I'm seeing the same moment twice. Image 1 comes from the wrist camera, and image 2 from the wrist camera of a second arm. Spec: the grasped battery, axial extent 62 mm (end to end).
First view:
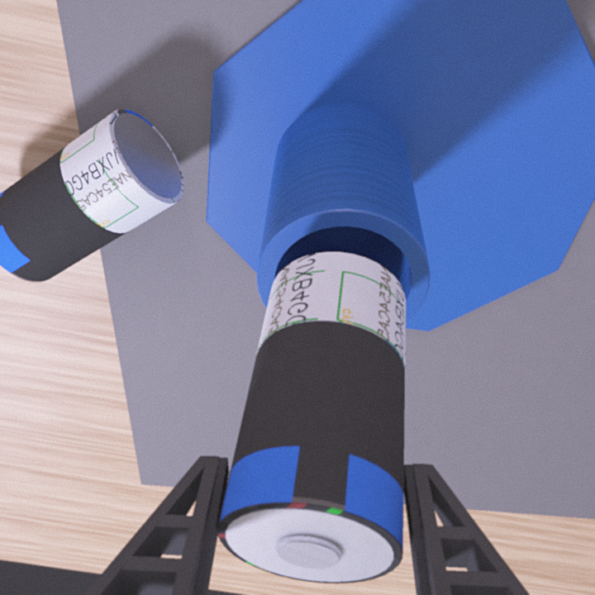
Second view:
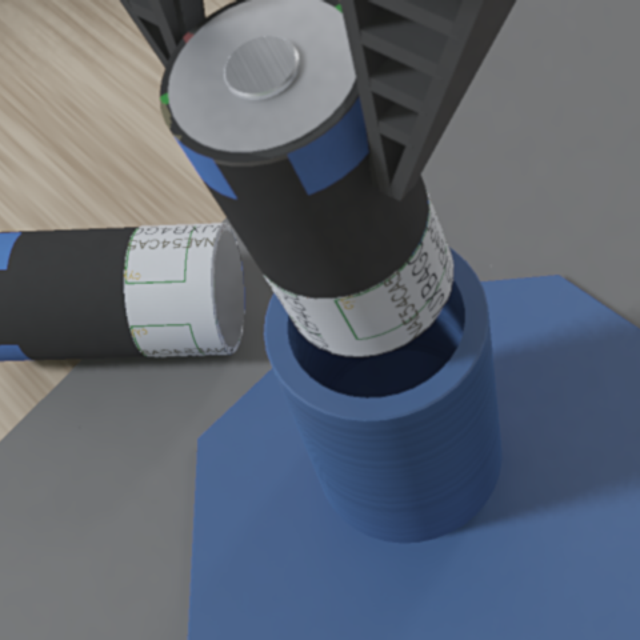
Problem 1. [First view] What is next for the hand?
Swing the grasped battery's tail end 5° right and 6° closer to the camera, pivoting on its tip. Move the grasped battery 1.4 mm right and 2.2 mm farther from the camera. Then guide it straight in.
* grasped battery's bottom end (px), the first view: (337, 301)
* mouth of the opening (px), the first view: (342, 283)
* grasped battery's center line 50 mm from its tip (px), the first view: (315, 490)
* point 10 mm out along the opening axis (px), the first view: (343, 309)
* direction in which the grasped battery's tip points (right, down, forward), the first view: [0.13, -0.71, 0.69]
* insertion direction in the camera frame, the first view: [0.05, -0.64, 0.77]
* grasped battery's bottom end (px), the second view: (369, 280)
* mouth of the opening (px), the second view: (376, 319)
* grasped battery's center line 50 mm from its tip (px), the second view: (286, 117)
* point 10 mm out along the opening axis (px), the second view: (369, 291)
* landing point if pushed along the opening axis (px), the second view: (376, 308)
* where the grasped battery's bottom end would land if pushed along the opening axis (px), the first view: (337, 277)
